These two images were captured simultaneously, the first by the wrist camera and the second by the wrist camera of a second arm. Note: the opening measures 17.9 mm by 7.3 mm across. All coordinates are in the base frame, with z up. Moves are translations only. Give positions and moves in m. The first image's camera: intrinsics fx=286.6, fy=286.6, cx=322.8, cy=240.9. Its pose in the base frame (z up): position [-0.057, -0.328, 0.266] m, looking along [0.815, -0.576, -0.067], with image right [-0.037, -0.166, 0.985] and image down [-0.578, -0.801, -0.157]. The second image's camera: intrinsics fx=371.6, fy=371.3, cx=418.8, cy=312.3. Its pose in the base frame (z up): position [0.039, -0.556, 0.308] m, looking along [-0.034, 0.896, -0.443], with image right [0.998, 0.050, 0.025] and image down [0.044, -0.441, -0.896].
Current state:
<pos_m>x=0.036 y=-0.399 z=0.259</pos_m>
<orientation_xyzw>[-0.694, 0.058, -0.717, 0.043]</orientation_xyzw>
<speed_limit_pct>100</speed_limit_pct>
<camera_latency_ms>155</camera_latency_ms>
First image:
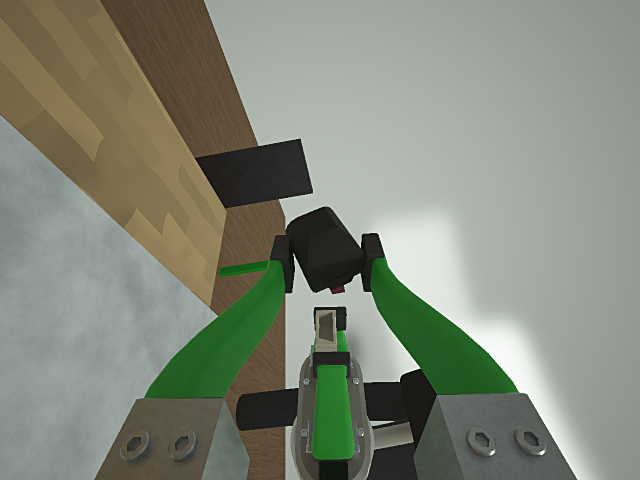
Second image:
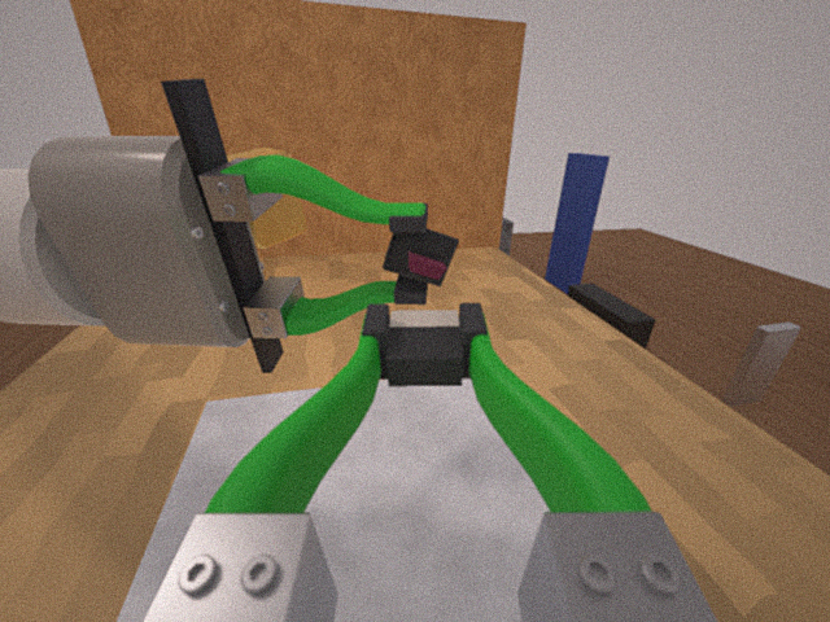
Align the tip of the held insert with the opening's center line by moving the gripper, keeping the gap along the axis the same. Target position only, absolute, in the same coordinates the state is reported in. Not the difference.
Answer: x=0.035 y=-0.399 z=0.255
